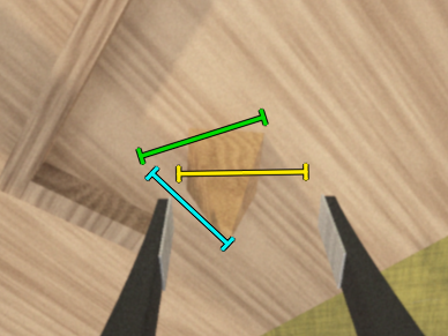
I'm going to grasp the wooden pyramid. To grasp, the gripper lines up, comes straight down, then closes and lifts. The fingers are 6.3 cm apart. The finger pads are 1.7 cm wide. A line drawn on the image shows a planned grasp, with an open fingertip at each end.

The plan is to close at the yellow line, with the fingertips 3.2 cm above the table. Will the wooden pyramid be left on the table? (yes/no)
no
